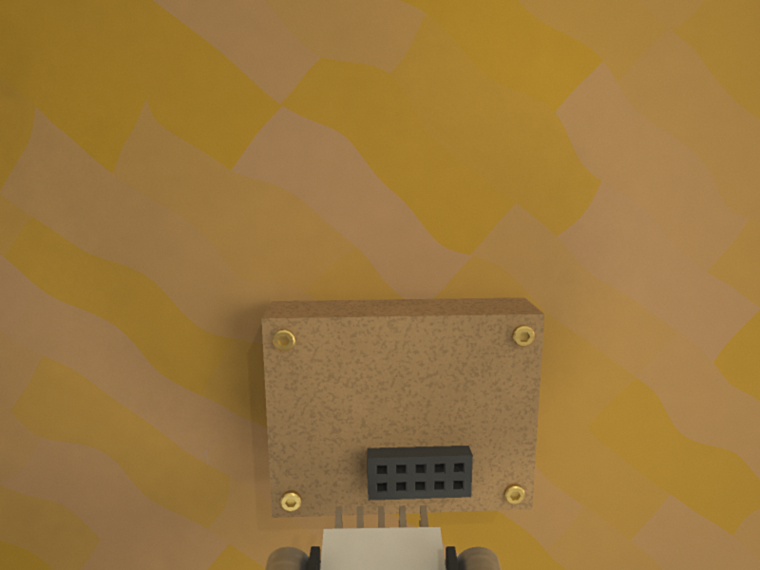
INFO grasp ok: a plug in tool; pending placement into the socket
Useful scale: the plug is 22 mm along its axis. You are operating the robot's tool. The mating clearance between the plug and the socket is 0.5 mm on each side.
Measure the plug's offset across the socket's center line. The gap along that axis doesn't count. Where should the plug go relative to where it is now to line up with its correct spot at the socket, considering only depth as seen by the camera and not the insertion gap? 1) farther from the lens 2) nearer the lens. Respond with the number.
2

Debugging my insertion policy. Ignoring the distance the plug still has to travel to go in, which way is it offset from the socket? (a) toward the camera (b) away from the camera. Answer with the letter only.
b

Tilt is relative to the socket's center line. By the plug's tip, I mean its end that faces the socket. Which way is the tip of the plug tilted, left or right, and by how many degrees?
Right, 3 degrees

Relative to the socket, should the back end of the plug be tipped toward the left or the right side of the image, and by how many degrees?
Toward the right side, 3 degrees

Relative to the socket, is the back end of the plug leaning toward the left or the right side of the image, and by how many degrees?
Toward the left side, 3 degrees

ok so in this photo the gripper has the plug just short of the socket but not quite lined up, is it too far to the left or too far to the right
too far to the left

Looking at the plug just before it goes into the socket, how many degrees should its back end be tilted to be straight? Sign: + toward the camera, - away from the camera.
+14°

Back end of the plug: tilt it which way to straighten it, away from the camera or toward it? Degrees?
Toward the camera, 14°

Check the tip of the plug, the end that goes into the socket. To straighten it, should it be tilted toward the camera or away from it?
Away from it
